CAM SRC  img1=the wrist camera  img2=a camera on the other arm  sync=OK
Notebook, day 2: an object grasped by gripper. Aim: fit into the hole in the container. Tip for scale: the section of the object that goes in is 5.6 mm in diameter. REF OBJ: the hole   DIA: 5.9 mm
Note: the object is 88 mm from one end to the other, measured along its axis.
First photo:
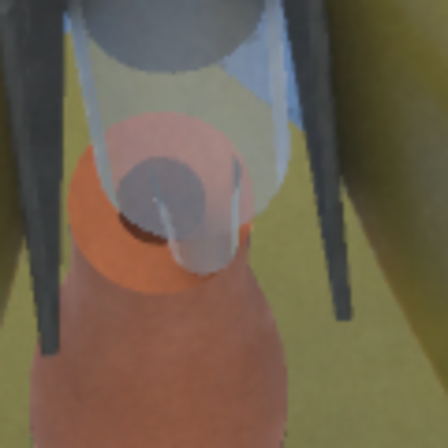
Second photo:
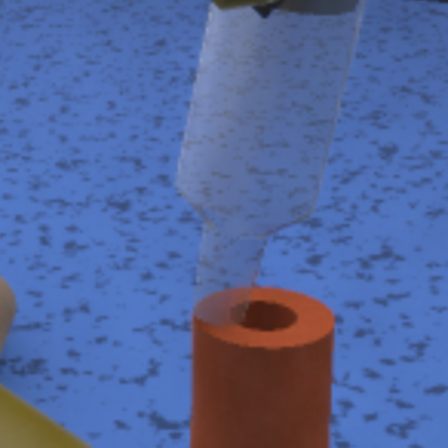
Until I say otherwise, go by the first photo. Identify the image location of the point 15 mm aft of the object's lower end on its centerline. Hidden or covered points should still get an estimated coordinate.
[189, 123]
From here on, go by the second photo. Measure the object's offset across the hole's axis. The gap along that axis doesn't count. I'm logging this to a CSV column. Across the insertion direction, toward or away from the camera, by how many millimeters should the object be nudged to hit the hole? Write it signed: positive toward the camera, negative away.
-1.2
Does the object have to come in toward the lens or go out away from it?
out
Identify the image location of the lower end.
[217, 314]
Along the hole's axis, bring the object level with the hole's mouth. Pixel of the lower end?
[217, 319]
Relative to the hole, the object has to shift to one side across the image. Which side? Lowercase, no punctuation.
right
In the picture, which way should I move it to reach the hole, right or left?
right
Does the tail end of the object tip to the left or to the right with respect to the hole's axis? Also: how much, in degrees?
right, 10°
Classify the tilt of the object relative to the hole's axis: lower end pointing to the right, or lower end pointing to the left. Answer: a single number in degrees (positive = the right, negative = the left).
-10
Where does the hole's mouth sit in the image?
[262, 315]
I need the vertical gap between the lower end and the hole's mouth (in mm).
0.5 mm
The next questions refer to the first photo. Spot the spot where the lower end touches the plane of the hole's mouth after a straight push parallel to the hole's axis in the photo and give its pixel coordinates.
[204, 244]
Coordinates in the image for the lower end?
[204, 241]
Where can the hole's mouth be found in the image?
[160, 200]
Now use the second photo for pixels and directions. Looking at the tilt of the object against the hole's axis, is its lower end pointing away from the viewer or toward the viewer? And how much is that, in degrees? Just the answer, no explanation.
0°
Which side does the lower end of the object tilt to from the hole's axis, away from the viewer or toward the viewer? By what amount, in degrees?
0°
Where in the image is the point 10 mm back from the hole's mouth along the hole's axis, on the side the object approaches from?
[265, 212]
